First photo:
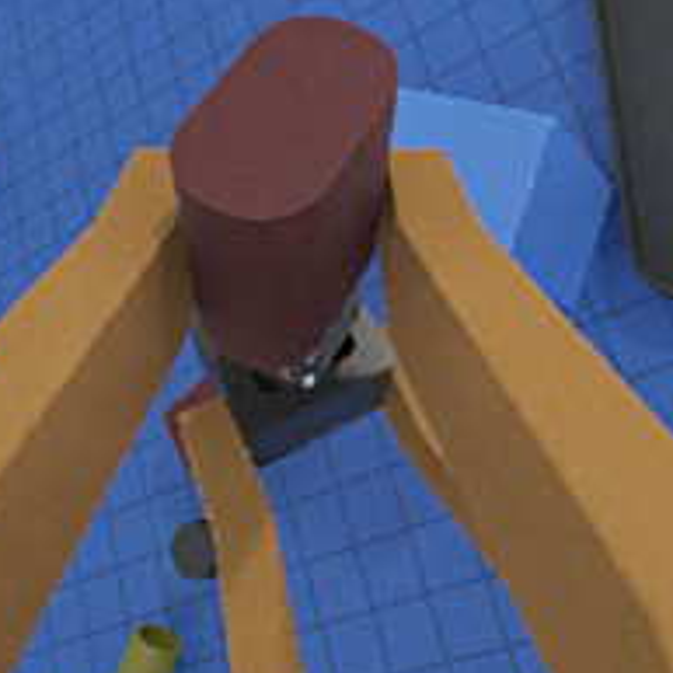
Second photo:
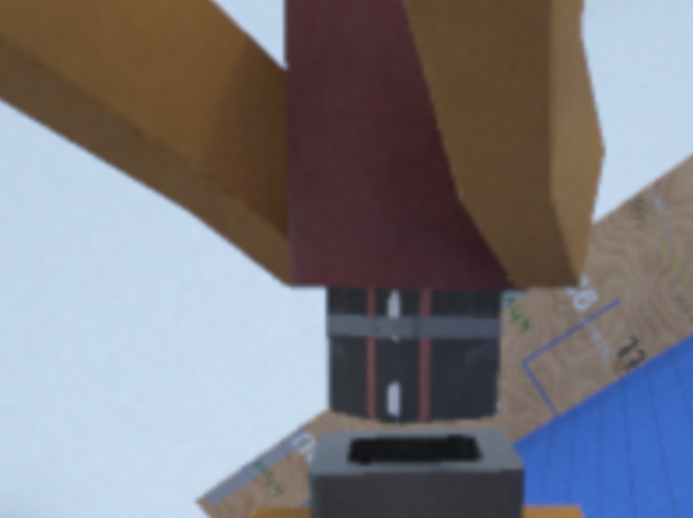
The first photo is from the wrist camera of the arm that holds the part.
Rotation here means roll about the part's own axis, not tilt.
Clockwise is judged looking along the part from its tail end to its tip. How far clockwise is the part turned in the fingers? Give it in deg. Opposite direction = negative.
30
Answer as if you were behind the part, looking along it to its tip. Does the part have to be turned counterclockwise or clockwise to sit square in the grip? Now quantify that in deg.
counterclockwise, 30°
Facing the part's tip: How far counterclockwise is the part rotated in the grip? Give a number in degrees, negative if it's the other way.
30
